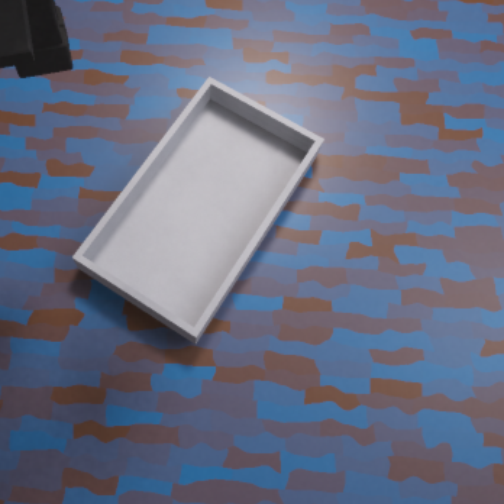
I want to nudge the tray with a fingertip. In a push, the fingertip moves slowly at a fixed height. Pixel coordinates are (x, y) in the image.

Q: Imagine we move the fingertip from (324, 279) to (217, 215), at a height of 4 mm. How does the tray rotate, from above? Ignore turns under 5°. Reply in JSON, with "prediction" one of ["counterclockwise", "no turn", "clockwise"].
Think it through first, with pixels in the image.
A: In the image, it goes mostly left.
The center of mass is at (202, 205).
The push's line passes through the center of mass.
Pushing left, through the center of mass, slides it with almost no turn.
Answer: {"prediction": "no turn"}
